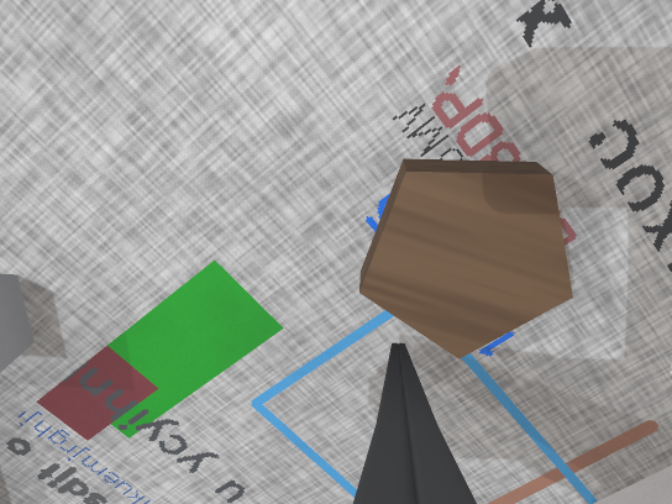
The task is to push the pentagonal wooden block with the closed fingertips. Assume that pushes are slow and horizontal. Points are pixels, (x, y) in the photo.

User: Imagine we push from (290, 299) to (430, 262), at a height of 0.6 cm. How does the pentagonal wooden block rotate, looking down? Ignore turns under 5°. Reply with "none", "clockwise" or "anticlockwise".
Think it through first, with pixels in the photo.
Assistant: In the photo, it goes mostly right.
The center of mass is at (465, 253).
The push's line passes through the center of mass.
Pushing right, through the center of mass, slides it with almost no turn.
Answer: none
